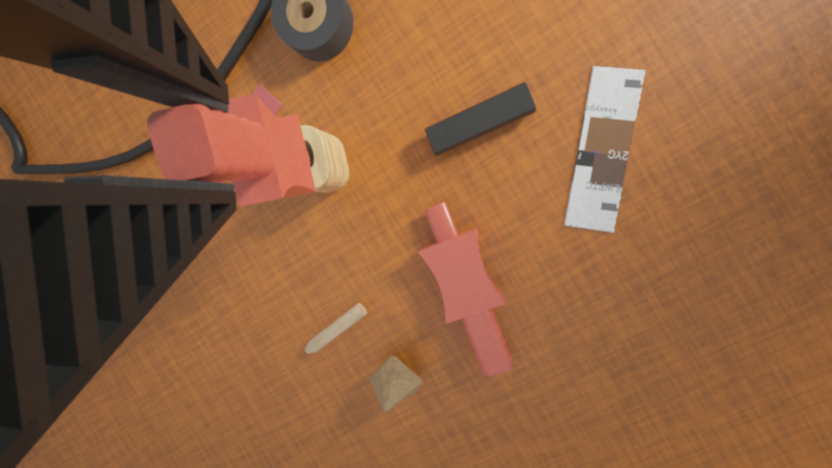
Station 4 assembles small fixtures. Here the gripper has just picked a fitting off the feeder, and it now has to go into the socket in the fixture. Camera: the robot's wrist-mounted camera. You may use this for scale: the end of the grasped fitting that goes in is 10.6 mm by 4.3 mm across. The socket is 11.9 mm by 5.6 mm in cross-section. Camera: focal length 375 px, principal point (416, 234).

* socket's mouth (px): (306, 154)
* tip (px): (304, 158)
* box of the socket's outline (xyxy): [300, 140, 313, 167]
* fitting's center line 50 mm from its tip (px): (251, 152)
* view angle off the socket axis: 27°
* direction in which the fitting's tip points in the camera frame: [0.00, -0.17, 0.99]
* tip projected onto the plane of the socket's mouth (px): (312, 160)
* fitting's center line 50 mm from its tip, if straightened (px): (221, 138)
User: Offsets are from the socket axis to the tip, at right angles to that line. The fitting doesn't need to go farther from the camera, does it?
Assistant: Yes, it does.
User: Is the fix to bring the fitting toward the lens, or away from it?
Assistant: Away from the lens, 3.2 mm.
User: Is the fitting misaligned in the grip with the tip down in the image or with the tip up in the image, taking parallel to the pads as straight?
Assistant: up
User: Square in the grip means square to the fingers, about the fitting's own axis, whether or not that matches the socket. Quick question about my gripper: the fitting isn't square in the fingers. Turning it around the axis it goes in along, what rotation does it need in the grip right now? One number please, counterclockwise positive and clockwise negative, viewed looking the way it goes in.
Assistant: -9°
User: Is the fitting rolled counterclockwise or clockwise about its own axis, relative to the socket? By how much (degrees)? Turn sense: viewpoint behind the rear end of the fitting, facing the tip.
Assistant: clockwise, 2°
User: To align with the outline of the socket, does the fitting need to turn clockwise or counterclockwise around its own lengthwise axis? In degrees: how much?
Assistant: counterclockwise, 2°
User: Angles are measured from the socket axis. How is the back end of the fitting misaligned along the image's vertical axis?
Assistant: Tilted down
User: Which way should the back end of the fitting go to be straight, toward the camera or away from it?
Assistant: Away from the camera, by 11°.
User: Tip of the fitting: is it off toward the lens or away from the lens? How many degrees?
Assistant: Away from the lens, 11°
